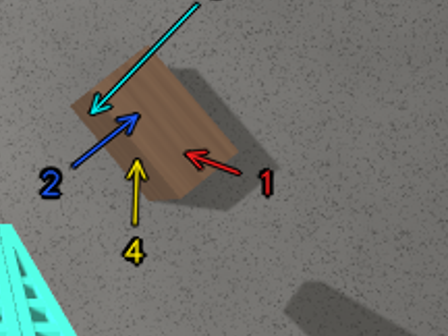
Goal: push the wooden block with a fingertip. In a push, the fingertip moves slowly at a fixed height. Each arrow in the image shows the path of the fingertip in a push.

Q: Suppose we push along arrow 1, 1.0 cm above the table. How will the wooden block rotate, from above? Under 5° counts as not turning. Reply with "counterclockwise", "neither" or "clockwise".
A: neither
